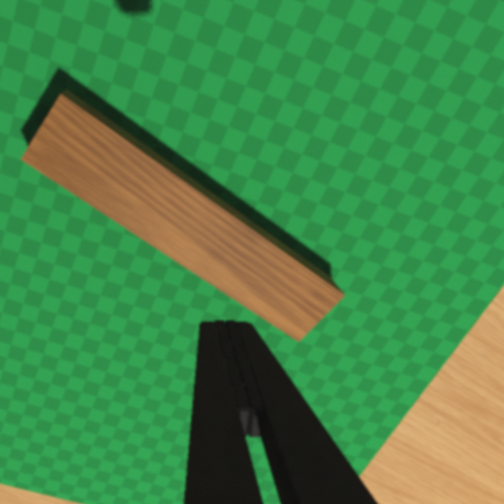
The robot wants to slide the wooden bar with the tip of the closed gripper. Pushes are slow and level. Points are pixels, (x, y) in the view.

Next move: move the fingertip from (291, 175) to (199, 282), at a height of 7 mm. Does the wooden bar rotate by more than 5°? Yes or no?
Yes
